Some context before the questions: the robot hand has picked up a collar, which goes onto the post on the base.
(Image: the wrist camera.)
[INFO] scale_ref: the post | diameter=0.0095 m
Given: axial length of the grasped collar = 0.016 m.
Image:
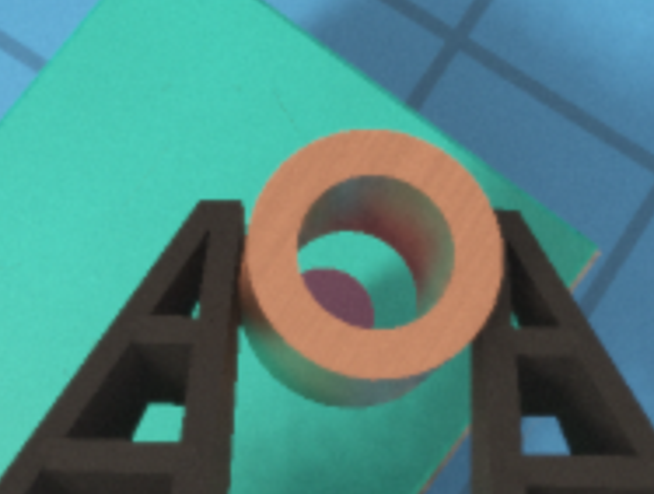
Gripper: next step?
Swing the collar's top 6° left and 4° down in the image, pivoting on its lower end. Shift the collar 0.0021 m left. Then slide it straight on.
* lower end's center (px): [349, 298]
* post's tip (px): [324, 316]
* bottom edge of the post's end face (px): [324, 366]
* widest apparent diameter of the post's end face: 100 px
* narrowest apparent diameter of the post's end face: 99 px
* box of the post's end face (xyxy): [274, 267, 374, 366]
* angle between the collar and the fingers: 71°
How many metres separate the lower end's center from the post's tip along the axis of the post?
Can't tell exactly when looking along the axis: roughly 0.0060 to 0.0190 m. A look from the side would help.
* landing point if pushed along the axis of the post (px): [345, 317]
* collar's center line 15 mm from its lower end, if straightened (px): [354, 268]
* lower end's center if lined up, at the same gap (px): [324, 297]
